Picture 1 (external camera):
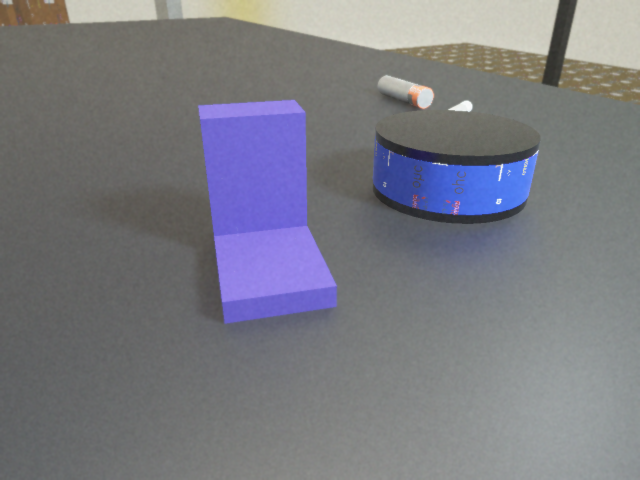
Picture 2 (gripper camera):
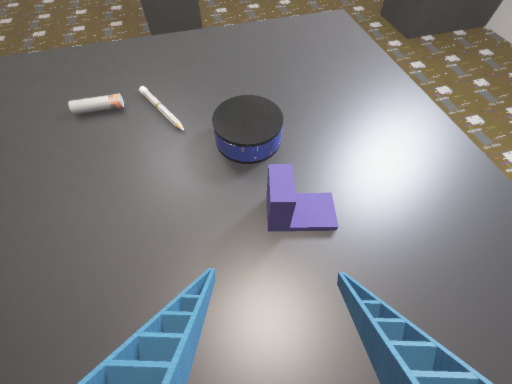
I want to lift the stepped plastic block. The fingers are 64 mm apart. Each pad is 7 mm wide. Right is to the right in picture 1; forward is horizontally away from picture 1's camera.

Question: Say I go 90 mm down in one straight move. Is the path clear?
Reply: Yes.
